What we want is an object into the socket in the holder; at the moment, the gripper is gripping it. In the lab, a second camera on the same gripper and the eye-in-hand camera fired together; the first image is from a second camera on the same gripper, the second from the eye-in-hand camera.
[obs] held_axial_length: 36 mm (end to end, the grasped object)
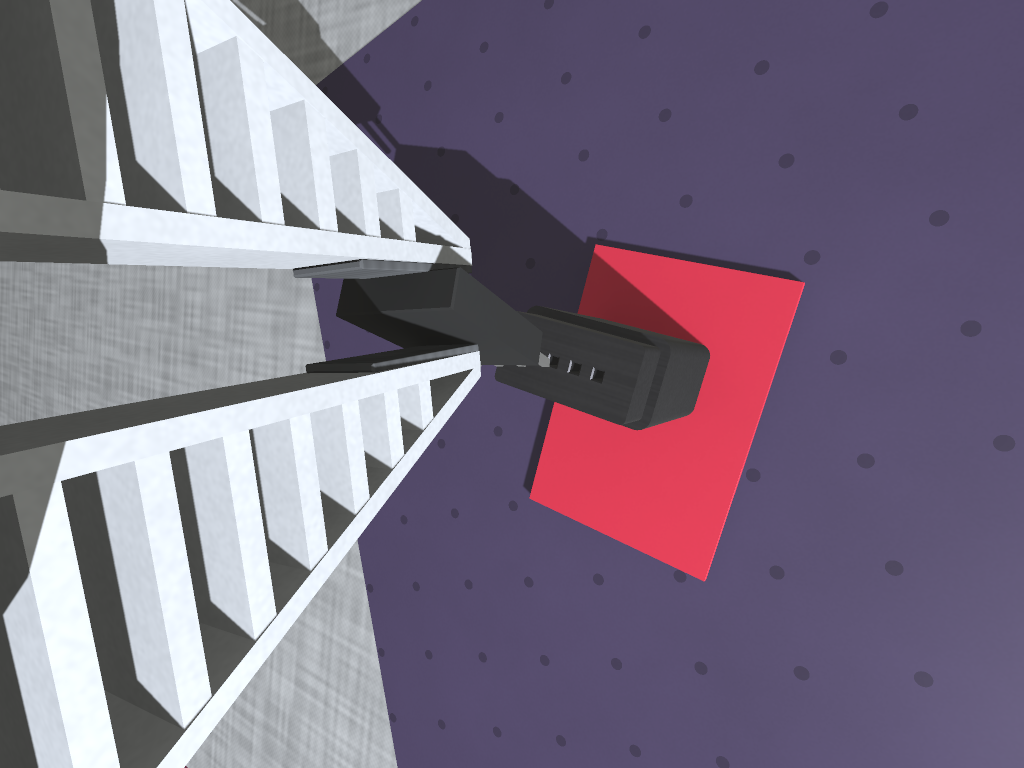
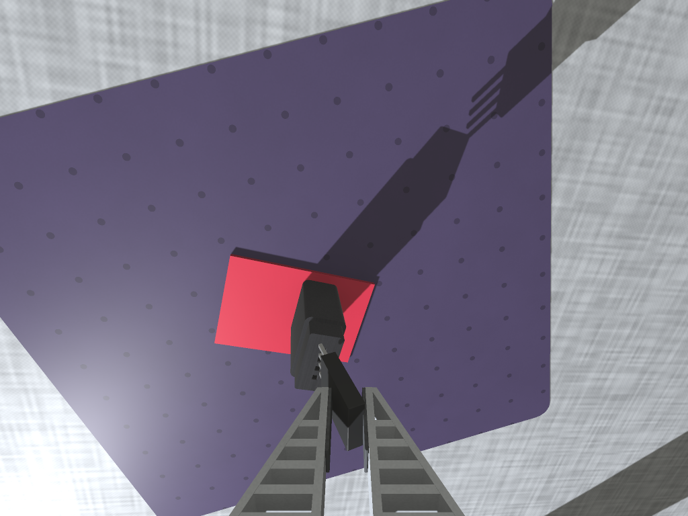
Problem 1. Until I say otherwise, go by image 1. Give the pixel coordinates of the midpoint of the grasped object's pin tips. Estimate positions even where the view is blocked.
(511, 362)

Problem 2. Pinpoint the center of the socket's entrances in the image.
(563, 364)

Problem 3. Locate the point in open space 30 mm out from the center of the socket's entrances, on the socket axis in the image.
(477, 363)

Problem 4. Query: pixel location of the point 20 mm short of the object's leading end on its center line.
(456, 330)

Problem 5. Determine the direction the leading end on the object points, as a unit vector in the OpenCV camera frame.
[0.45, 0.24, 0.86]

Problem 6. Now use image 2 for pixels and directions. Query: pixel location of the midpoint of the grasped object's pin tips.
(320, 359)

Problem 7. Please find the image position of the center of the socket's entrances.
(319, 364)

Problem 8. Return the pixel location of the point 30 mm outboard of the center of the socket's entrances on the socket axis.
(324, 417)

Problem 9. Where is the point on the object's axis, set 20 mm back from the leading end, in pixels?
(338, 393)

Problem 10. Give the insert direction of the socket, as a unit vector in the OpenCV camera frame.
[-0.14, -0.40, 0.91]

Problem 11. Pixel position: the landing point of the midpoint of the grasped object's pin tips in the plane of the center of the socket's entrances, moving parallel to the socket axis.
(319, 349)

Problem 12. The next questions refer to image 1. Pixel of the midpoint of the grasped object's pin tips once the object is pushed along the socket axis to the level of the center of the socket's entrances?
(528, 363)

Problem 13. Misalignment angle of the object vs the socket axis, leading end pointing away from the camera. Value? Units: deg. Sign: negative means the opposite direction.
+3

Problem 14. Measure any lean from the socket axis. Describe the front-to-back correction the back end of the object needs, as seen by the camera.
Leaning away from the camera

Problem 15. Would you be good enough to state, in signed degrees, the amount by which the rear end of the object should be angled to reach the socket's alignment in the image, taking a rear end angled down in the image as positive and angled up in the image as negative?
+16°

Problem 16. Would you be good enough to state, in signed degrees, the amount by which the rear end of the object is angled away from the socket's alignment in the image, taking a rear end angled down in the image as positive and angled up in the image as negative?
-16°

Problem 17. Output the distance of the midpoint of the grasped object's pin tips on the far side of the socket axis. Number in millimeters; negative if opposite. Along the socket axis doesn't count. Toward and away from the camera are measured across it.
+8.2

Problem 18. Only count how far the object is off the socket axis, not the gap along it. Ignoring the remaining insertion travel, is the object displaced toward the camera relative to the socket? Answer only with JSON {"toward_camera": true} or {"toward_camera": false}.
{"toward_camera": false}

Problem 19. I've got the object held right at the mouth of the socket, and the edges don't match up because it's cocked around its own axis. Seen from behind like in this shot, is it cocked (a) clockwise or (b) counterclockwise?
b
